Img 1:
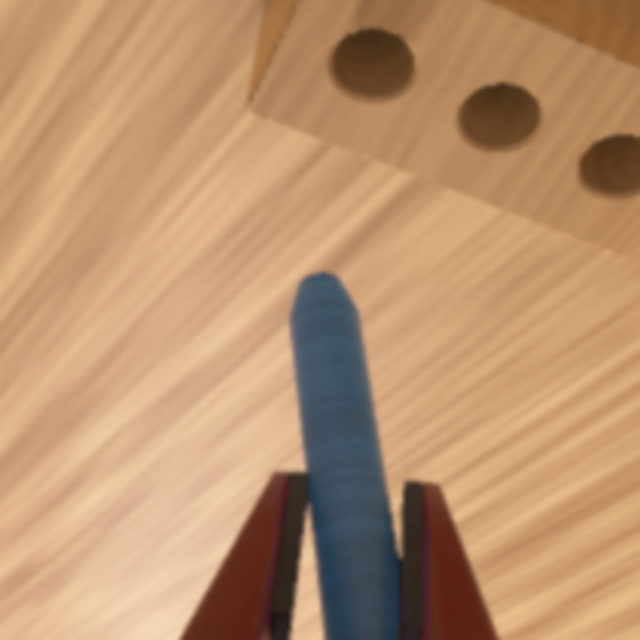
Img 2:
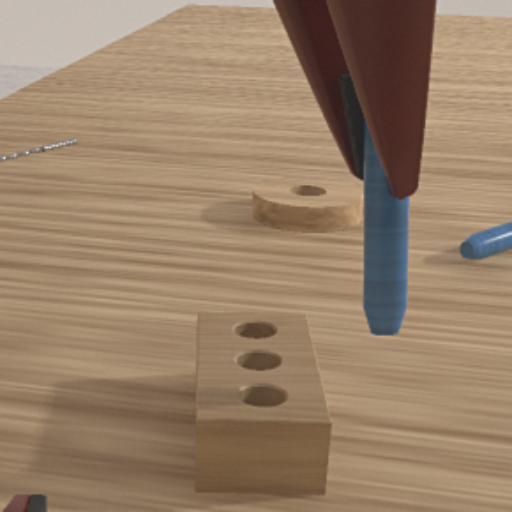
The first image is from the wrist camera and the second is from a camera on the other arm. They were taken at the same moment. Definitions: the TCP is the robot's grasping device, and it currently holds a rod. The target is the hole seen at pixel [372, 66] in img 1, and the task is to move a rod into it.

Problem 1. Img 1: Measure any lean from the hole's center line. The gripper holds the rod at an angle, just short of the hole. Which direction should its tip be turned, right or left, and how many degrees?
Right, 10.5 degrees

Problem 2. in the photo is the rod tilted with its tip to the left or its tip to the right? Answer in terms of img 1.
left

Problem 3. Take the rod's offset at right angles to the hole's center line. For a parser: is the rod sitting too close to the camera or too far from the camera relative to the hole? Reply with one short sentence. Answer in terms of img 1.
It is too far from the camera.

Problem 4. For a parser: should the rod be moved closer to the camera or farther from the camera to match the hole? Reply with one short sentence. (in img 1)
It should be moved closer to the camera.

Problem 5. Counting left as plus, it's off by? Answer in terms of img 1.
4.2 mm

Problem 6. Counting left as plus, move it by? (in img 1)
-4.2 mm
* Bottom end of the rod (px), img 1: (320, 287)
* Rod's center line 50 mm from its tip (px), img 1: (363, 605)
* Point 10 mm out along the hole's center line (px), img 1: (368, 114)
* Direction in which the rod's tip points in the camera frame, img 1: [-0.11, -0.77, 0.63]
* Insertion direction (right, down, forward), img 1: [0.07, -0.76, 0.65]
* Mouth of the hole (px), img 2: (262, 394)
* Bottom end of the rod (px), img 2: (384, 332)
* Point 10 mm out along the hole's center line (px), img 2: (264, 356)
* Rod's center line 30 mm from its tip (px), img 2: (386, 203)
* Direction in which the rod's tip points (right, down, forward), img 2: [0.05, 0.95, 0.30]
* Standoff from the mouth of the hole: 14.2 mm
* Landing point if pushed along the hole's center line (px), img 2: (378, 386)
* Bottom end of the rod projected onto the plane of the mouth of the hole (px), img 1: (327, 218)

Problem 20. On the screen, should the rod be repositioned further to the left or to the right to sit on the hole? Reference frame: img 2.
It should be repositioned further to the left.

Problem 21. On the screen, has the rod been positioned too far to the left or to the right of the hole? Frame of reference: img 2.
It has been positioned too far to the right.

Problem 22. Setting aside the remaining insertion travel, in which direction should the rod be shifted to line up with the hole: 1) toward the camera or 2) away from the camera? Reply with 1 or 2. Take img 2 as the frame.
1

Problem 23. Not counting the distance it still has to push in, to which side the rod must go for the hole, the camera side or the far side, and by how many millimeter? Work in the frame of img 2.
To the camera side, 9.6 mm.
